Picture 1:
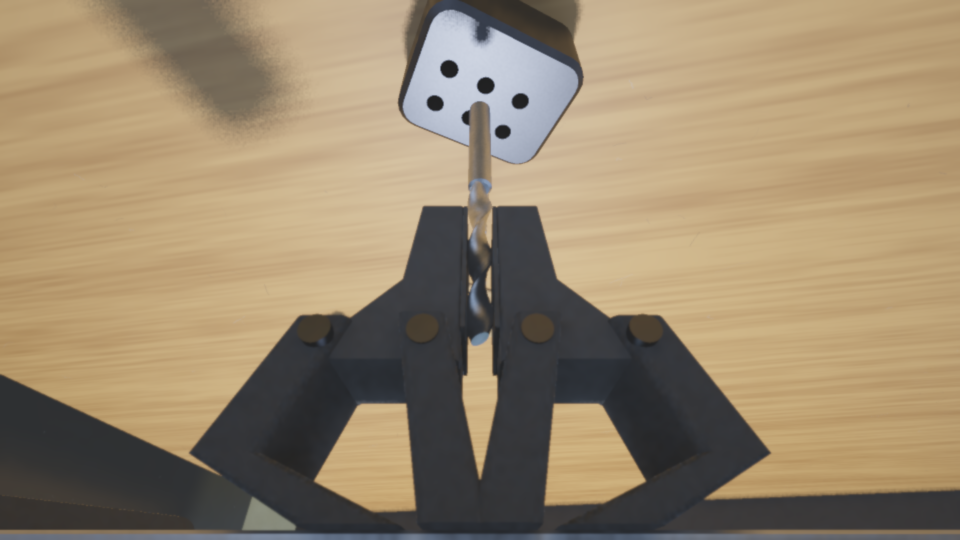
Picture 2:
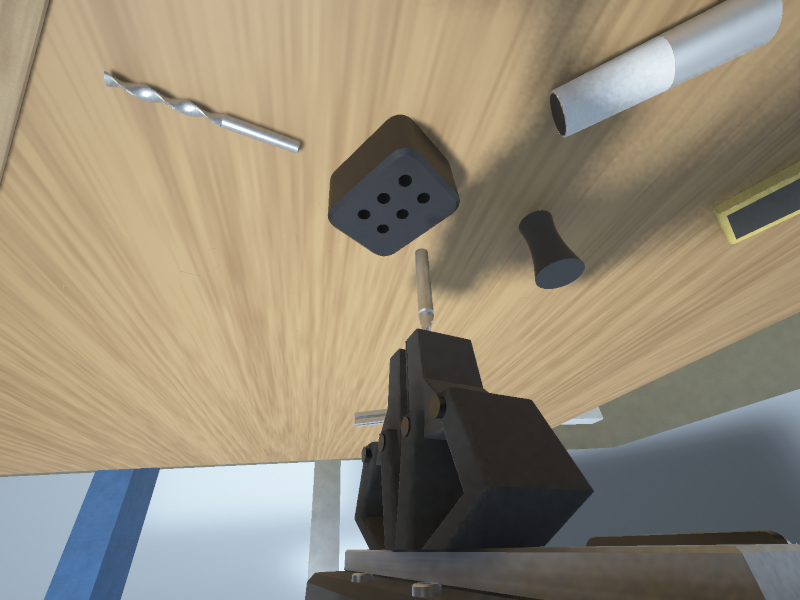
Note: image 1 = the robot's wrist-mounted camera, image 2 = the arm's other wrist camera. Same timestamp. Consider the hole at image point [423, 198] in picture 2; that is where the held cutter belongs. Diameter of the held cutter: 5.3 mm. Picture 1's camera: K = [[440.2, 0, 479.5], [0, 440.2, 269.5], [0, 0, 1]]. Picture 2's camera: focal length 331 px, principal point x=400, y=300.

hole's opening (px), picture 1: x=449, y=69
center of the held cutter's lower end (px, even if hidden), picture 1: x=479, y=108
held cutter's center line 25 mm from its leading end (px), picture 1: x=479, y=175
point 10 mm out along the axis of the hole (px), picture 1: x=447, y=86
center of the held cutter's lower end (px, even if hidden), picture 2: x=421, y=252
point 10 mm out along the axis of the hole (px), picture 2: x=426, y=214
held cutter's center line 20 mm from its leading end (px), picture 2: x=424, y=291
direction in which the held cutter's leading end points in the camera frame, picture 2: [-0.02, -0.80, 0.60]
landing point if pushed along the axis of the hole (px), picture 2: x=414, y=214
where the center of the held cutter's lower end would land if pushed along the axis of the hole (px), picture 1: x=480, y=68
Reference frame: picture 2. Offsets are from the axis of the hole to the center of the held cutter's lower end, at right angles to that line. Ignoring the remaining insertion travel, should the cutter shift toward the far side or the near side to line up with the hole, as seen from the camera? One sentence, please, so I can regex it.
It should shift toward the near side.
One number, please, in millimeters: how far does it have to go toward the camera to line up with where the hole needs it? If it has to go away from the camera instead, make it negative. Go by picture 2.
+7.6 mm
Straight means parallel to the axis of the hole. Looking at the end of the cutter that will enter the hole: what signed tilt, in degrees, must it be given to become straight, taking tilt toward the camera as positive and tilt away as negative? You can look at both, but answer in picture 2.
2.0°
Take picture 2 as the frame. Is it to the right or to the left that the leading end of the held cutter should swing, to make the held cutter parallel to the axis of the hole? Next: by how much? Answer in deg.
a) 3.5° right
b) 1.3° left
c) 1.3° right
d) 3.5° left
d
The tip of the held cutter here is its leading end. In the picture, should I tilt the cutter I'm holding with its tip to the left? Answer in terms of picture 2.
Yes
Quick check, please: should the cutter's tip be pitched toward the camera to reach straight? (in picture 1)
No
